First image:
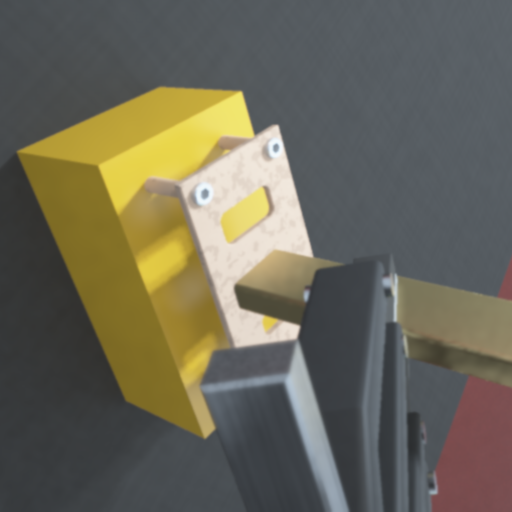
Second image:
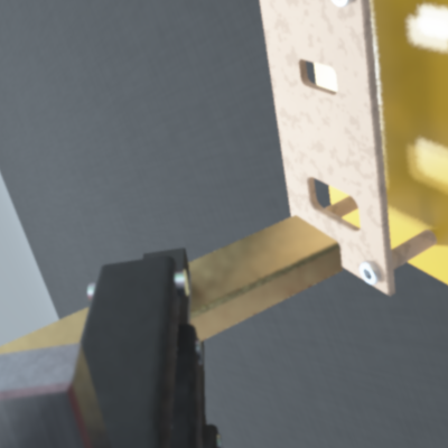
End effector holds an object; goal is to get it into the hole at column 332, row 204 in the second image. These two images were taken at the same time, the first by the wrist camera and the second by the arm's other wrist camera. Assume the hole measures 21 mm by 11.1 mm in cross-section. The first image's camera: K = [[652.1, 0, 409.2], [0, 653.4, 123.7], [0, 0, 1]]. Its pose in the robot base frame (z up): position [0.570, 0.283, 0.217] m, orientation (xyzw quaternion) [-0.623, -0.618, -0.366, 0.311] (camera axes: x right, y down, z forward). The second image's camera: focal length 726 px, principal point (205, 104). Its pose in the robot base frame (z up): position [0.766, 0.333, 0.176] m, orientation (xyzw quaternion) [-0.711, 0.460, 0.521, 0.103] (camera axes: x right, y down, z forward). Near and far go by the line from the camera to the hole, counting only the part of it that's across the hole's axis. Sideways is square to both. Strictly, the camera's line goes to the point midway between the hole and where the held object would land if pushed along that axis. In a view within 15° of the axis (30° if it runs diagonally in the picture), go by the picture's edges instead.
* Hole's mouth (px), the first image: (248, 214)
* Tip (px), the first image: (259, 278)
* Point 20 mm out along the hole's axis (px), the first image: (296, 224)
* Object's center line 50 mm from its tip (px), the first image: (415, 318)
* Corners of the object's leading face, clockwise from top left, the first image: (232, 285), (276, 246), (283, 271), (240, 311)
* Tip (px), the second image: (317, 242)
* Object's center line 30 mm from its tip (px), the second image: (212, 291)
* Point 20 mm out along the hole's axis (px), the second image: (276, 233)
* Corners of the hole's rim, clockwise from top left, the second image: (306, 174), (356, 199), (360, 235), (310, 207)
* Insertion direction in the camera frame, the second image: [0.84, -0.33, 0.44]
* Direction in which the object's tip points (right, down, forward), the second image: [0.86, -0.30, 0.41]
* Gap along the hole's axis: 0.020 m
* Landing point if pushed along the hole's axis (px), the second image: (378, 209)
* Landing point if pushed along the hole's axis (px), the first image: (209, 264)

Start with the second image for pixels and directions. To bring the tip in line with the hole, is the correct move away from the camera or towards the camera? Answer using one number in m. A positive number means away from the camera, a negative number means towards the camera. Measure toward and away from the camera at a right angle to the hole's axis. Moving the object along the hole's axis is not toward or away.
+0.018

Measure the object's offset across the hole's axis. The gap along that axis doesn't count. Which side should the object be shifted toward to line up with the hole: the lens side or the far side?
the far side

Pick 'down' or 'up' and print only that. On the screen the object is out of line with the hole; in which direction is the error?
down

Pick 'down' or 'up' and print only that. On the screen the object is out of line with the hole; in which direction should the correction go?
up

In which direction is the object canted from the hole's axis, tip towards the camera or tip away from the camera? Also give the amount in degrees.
Towards, 1°

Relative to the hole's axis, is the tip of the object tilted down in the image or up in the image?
Down

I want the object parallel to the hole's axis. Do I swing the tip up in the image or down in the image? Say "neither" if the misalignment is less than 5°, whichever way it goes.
neither
